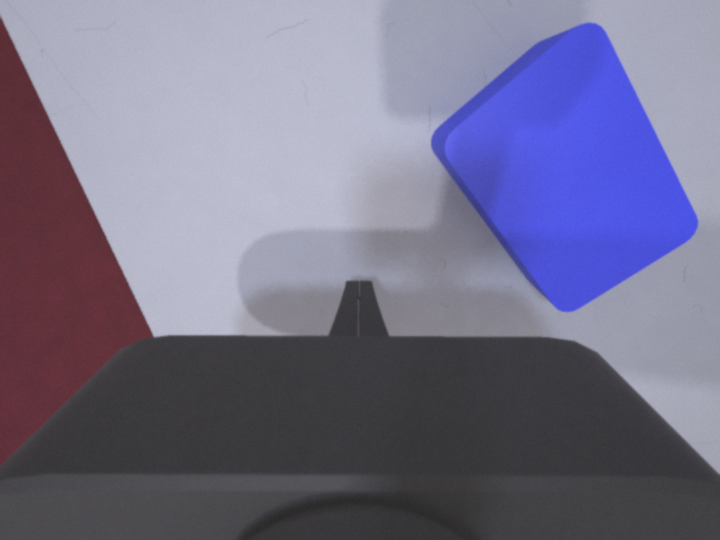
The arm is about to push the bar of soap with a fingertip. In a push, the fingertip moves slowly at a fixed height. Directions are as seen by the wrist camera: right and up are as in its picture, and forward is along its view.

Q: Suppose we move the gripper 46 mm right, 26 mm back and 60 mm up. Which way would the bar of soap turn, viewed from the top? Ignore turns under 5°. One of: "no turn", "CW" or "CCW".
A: CW

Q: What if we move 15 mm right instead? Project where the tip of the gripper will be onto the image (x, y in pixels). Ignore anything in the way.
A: [394, 296]

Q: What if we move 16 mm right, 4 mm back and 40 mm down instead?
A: [398, 397]

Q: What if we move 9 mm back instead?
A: [358, 298]

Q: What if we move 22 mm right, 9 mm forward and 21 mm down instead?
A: [408, 342]

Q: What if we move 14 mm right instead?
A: [391, 296]
